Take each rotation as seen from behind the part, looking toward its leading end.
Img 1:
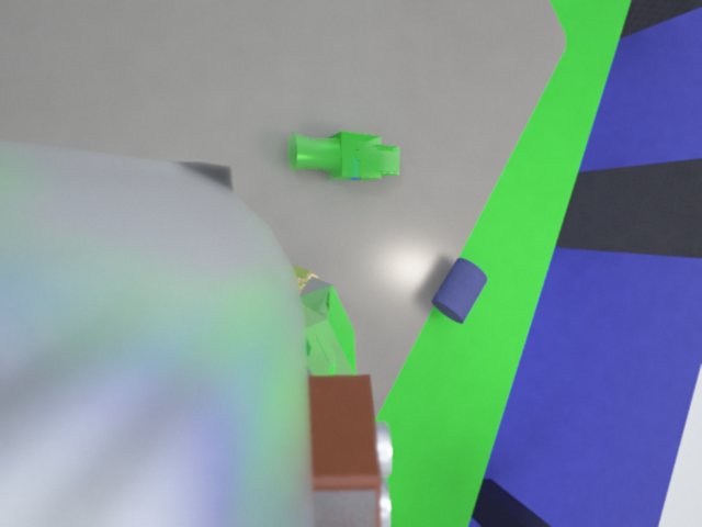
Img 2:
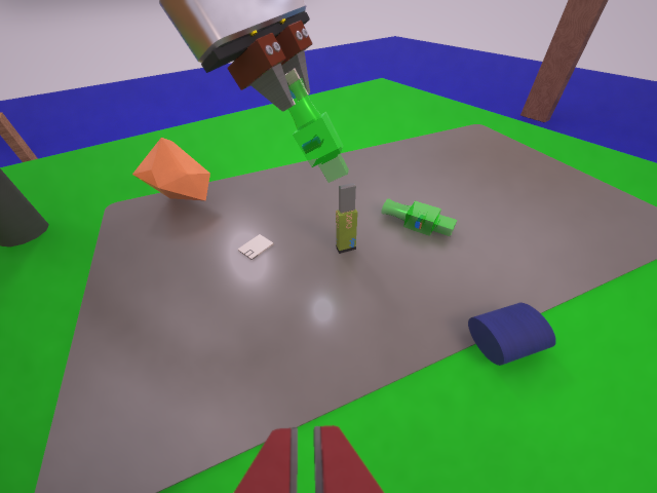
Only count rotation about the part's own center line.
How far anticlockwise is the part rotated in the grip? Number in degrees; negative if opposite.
23
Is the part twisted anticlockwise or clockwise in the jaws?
anticlockwise
